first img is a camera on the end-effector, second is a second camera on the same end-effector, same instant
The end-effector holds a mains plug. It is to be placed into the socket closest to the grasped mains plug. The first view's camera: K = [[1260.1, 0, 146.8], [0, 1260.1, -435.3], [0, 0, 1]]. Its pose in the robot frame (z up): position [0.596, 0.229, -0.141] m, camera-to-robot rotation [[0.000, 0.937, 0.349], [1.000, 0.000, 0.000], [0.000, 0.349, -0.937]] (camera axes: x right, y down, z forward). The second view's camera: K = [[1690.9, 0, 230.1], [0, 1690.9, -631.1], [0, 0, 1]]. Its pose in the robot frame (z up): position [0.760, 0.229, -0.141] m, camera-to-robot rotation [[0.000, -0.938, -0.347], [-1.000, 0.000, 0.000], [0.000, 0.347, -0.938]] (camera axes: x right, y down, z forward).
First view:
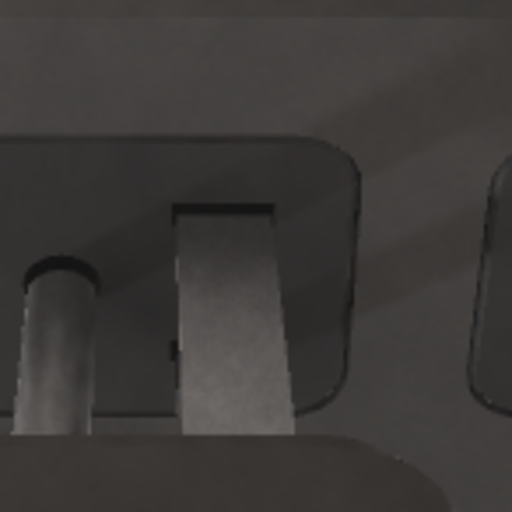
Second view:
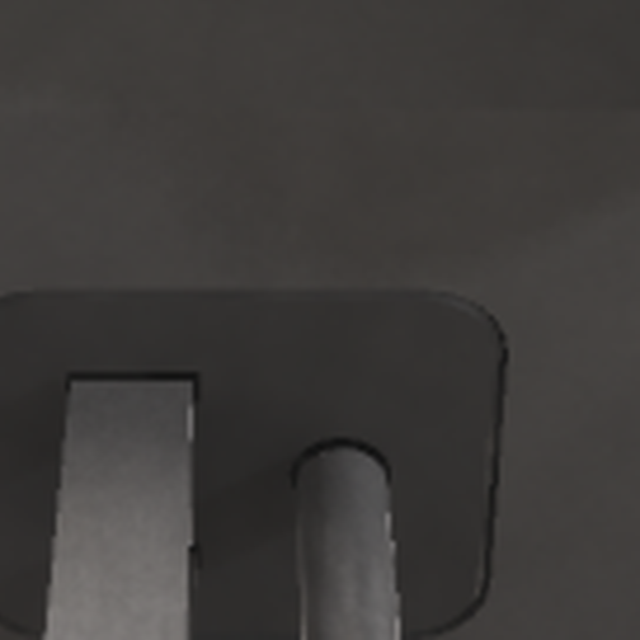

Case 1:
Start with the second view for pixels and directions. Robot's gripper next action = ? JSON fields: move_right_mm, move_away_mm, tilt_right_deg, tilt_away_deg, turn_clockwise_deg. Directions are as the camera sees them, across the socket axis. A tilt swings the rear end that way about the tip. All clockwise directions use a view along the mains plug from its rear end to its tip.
{"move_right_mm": 0.0, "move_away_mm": 0.3, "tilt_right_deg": 0, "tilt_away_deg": 0, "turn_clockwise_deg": 0}
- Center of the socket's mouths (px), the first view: [147, 284]
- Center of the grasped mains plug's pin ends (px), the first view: [147, 289]
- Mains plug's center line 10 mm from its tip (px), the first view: [147, 433]
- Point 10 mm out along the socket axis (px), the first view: [147, 428]
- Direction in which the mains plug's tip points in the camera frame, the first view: [0.00, -0.35, 0.94]
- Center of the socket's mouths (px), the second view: [230, 474]
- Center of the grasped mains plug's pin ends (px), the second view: [230, 472]
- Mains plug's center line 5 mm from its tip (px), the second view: [230, 567]
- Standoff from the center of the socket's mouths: 0.2 mm
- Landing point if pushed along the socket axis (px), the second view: [230, 469]
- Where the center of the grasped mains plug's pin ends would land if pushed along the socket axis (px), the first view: [147, 287]
